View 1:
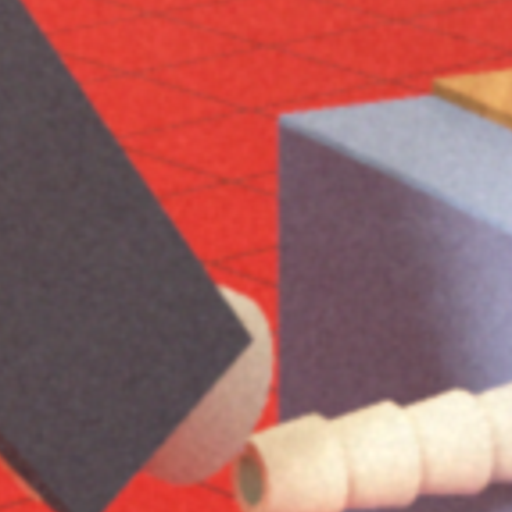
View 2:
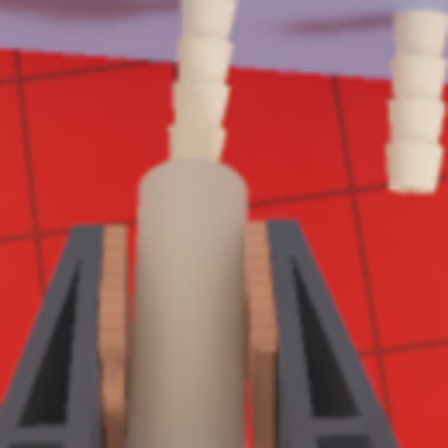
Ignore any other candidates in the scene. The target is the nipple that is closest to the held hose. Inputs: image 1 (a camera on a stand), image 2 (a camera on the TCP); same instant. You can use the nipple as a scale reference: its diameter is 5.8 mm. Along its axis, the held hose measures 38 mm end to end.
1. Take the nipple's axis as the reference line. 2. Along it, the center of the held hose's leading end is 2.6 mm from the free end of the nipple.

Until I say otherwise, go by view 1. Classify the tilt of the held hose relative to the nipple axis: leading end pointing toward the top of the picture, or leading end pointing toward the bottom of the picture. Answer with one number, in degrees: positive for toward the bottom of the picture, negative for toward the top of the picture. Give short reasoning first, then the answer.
Leading end at (208,391)
10 mm back along its center line: (62,329)
If it were straight, that would be at (37,419)
The difference has a component of 84.0 px toward the top of the picture
At about 19.62 px/mm, that's 84.0 / 19.62 = 4.3 mm
Its tail end leans asin(4.3 / 10) = 25° that way, so its leading end points toward the bottom of the picture
Answer: 25

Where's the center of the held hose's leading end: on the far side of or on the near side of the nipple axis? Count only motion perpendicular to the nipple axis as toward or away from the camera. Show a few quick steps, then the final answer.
View 1: leading end at (208,391), nipple at (250,480)
View 2: leading end at (193,189), nipple at (193,170)
Let g be the gap along the axis, d the offset away from view 1's camera, and s the offset downward in view 1
s ≈ -5.0 mm
In view 1 it looks 1.3 mm out along the axis: 0.89 g + 0.45 d + 0.01 s = 1.3
In view 2 it looks 0.1 mm across the axis (right is positive): -0.92 d + 0.39 s = 0.1
Solving: g = 2.6 mm, d = -2.2 mm
Answer: Near side

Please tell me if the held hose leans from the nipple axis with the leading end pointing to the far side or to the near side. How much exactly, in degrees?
15° to the far side
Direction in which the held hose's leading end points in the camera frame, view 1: [0.71, 0.22, 0.67]
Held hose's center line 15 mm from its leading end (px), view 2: (189,319)
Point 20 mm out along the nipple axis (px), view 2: (176,368)
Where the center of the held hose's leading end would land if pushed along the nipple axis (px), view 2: (195,163)
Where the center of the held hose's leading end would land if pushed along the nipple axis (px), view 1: (252,384)

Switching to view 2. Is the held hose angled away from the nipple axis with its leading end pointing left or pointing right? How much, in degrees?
3° left

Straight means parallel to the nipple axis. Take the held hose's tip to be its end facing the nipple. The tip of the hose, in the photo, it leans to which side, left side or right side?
left
